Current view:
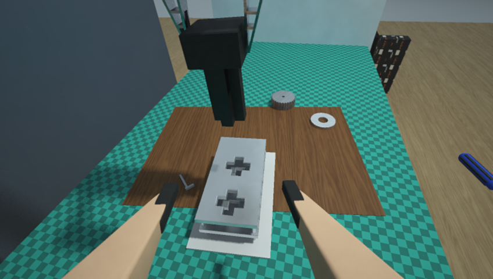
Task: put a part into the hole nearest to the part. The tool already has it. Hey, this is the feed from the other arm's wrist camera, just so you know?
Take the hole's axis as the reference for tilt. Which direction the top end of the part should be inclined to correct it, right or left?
It should be inclined to the right.
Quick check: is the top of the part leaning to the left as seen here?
Yes.
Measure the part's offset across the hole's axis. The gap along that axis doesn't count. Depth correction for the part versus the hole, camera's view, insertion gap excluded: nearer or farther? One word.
farther
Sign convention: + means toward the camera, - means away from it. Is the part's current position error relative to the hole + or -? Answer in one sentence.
The error is +.
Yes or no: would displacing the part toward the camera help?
No
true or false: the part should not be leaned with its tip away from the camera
false
